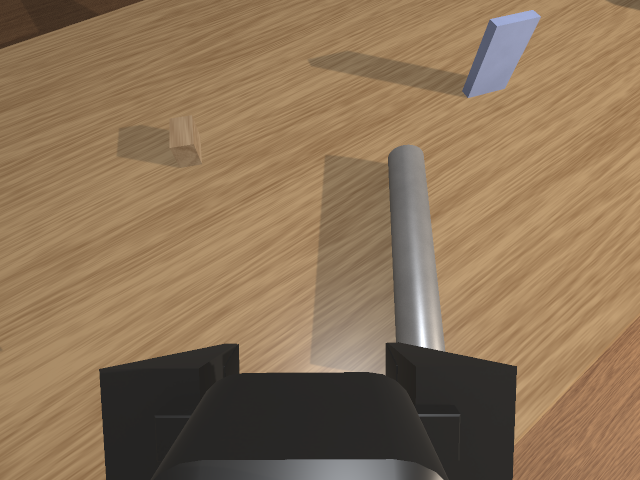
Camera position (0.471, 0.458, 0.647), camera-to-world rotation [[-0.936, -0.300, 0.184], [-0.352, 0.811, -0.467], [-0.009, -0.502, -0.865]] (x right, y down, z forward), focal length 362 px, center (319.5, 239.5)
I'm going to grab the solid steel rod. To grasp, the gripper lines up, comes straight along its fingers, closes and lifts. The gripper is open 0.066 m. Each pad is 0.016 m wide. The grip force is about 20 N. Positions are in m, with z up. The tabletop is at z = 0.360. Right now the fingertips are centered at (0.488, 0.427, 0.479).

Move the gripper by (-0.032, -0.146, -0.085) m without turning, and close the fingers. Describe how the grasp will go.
It slips out of the fingers as they lift.

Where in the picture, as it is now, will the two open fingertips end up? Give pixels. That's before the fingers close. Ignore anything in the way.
(375, 226) and (455, 226)

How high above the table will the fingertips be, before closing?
0.033 m

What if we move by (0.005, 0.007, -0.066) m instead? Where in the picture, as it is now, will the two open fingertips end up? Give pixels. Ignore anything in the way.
(249, 392) and (358, 392)

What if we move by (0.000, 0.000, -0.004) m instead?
(240, 362) and (384, 361)

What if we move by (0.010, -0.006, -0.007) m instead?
(229, 345) and (366, 345)
